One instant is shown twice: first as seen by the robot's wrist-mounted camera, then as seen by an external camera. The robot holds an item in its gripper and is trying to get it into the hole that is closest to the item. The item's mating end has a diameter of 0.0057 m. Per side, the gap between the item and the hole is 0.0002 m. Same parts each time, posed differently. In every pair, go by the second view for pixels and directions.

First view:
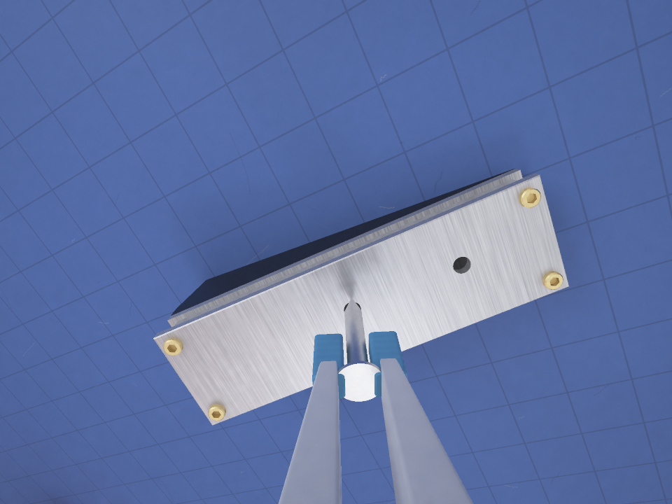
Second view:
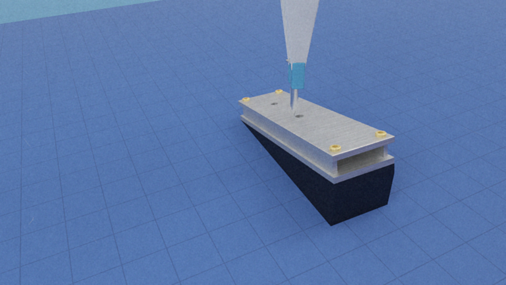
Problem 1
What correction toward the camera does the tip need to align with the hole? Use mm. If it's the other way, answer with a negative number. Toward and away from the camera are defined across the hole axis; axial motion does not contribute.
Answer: -0.7
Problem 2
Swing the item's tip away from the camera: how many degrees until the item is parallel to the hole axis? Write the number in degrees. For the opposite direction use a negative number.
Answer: 0
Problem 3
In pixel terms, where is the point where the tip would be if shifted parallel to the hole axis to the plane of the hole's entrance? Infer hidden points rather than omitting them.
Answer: (293, 116)

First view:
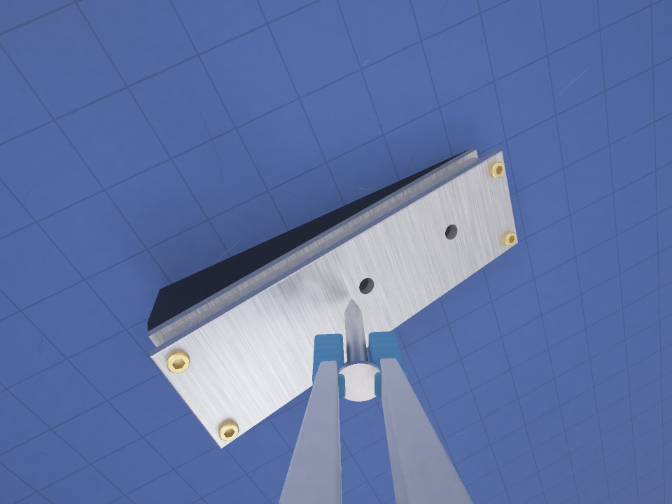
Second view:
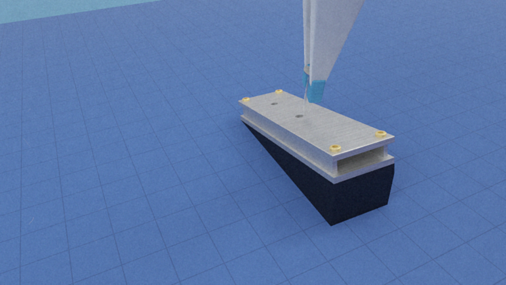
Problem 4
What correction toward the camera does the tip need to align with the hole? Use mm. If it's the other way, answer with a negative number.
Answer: -6.5
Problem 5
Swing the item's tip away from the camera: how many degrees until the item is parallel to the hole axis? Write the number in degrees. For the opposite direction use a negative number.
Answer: -25
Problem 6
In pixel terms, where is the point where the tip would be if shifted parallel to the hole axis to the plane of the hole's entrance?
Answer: (305, 118)

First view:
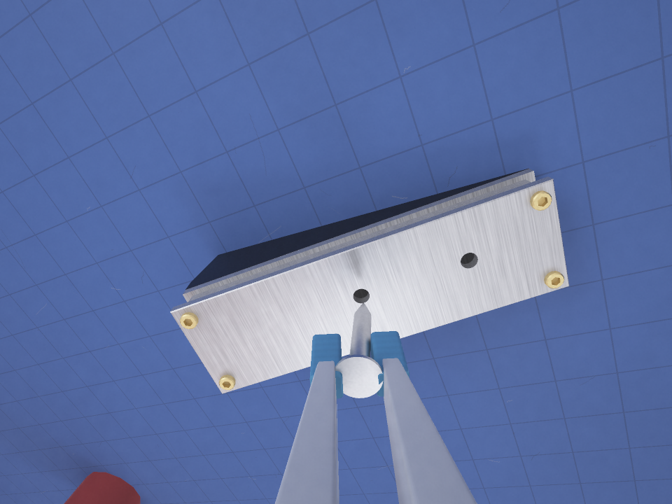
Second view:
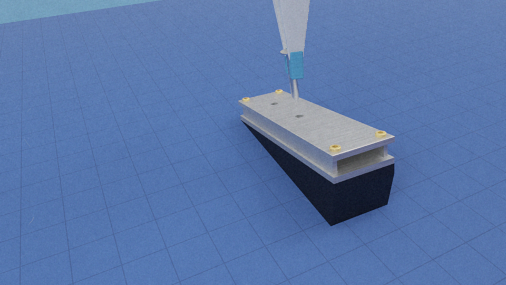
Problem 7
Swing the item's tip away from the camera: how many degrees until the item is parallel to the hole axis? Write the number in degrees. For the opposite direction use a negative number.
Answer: -7
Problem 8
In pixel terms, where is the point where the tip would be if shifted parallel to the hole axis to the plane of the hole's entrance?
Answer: (297, 116)

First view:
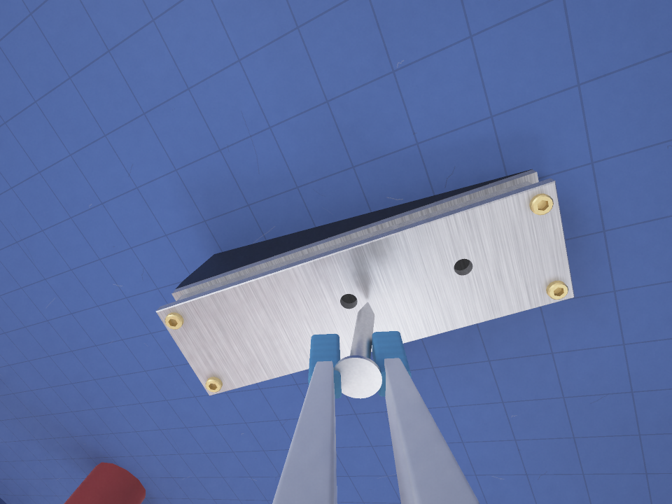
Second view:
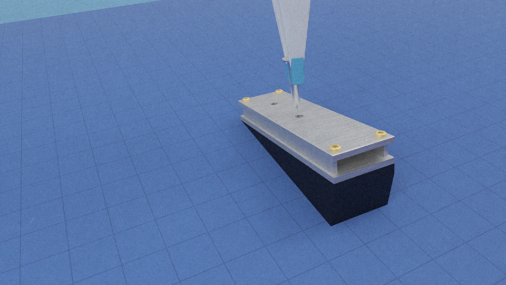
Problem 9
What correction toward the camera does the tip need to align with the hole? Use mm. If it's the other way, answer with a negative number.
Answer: 6.5
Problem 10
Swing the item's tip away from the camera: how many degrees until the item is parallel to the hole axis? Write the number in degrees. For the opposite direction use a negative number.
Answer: -5
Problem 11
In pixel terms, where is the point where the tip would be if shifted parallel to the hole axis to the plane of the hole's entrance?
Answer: (297, 113)

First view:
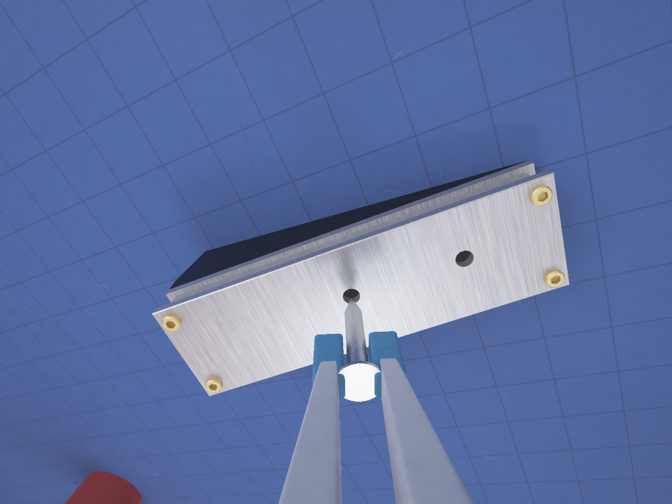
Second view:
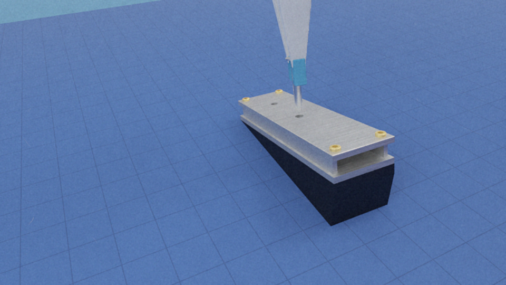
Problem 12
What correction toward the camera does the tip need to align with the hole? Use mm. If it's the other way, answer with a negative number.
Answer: 0.0
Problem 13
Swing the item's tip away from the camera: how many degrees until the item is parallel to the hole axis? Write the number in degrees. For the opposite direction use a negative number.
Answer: 0
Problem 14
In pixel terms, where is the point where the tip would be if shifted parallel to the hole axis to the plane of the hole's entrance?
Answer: (299, 116)

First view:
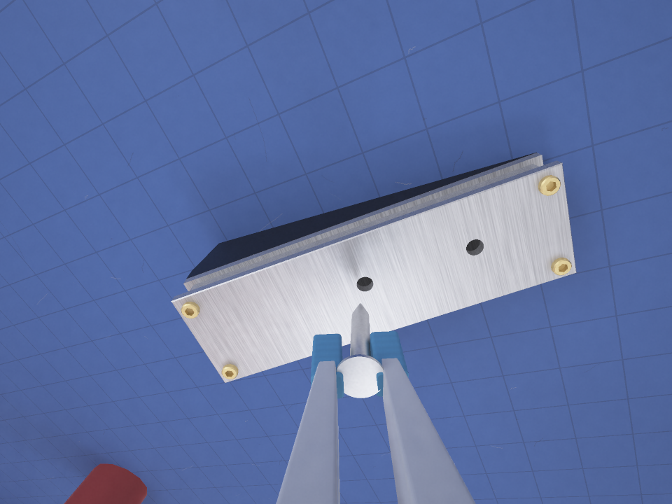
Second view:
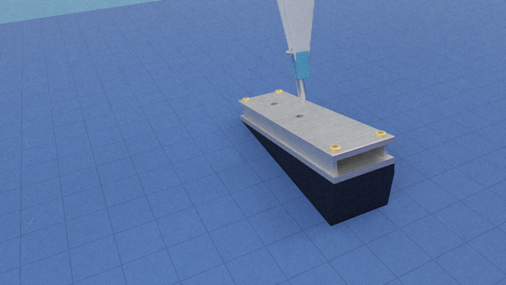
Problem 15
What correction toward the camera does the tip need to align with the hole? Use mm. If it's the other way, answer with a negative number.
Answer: -1.6
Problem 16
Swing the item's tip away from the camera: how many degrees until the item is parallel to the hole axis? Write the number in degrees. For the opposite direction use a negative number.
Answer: -5
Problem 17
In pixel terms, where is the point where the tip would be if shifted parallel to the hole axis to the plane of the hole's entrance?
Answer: (305, 116)
